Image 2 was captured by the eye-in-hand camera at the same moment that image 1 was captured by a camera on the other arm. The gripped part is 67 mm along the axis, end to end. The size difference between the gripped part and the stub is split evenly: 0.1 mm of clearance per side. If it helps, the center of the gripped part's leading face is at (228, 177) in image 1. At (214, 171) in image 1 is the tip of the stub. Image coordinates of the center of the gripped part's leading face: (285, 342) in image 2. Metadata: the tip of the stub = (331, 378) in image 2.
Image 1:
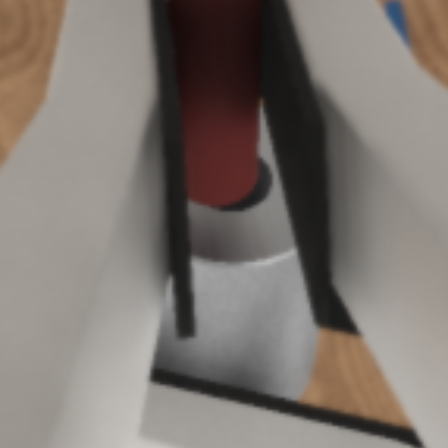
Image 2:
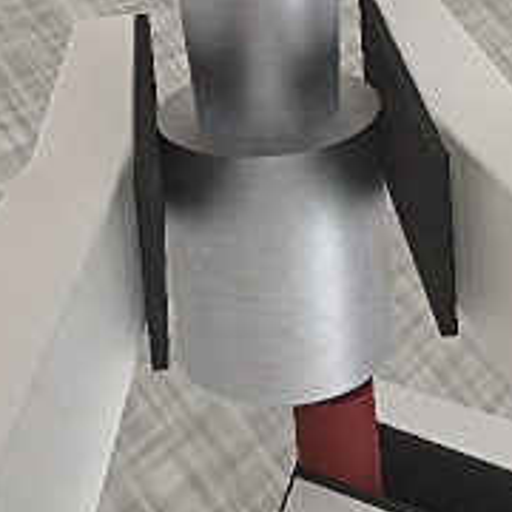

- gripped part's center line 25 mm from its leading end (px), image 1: (212, 361)
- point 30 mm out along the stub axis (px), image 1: (213, 393)
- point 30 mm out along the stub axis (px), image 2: (303, 77)
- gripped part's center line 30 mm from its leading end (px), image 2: (261, 27)
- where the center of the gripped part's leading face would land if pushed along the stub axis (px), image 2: (290, 387)
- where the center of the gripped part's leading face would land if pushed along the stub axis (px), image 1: (229, 140)

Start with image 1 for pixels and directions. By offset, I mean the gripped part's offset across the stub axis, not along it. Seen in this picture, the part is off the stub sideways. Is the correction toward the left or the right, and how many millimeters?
Toward the left, 1.3 mm

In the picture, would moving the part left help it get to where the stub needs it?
Yes

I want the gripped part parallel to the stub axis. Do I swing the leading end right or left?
left

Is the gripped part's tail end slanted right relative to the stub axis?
no

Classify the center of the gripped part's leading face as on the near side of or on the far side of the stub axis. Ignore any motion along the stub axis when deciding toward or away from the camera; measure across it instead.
far side

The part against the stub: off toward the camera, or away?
away

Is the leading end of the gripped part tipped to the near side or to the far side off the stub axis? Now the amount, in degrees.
far side, 1 degree
